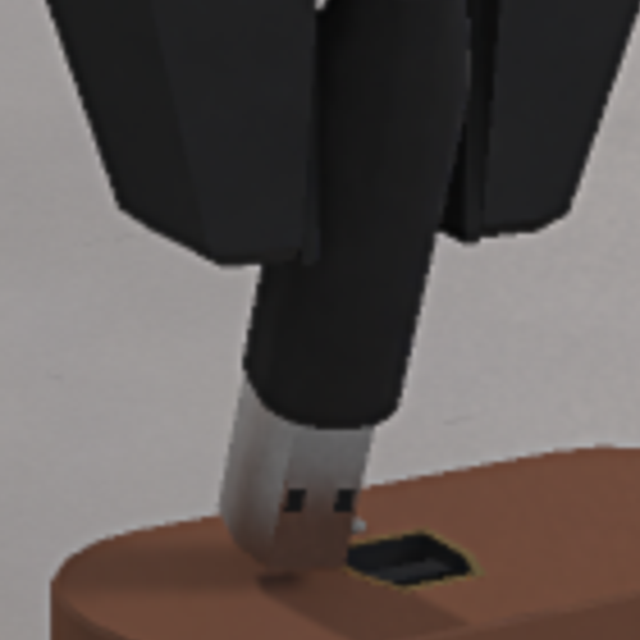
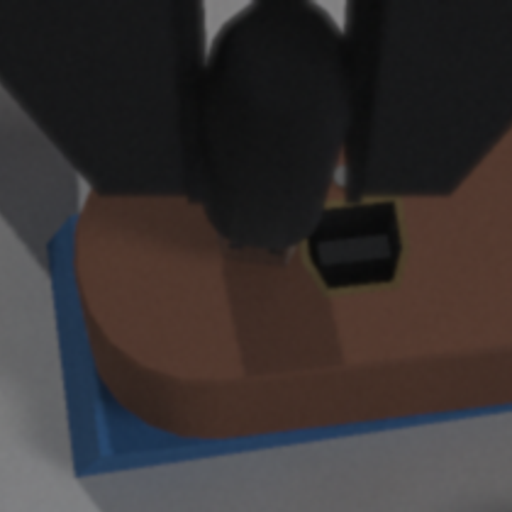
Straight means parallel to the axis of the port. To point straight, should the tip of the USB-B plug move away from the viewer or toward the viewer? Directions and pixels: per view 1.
toward
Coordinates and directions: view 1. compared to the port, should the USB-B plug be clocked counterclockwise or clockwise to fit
counterclockwise
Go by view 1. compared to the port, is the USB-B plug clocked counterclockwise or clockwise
clockwise
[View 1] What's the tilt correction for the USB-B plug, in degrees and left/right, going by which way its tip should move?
7° right
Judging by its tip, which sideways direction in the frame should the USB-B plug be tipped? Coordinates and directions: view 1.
Right
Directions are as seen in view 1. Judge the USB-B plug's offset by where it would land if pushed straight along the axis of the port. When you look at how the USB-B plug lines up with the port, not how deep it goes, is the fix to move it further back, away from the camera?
Yes
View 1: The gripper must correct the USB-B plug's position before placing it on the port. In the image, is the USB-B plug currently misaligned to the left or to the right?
To the left
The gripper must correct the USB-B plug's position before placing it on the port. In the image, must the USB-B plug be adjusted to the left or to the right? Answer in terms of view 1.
To the right
